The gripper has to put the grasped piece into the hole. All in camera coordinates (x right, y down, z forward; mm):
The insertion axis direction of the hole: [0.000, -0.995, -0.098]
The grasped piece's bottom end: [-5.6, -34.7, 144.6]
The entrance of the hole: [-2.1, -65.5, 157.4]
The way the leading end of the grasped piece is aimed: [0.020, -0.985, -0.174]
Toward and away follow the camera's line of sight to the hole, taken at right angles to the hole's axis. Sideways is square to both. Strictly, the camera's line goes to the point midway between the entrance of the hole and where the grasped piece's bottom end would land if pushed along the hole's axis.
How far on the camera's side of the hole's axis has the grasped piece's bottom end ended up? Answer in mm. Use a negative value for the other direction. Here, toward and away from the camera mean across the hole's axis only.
15.6
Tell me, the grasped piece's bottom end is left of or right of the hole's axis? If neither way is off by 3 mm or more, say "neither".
Left
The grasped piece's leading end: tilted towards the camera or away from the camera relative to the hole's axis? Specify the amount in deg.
4.4° towards
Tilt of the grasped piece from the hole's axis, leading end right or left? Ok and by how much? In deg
1.0° right
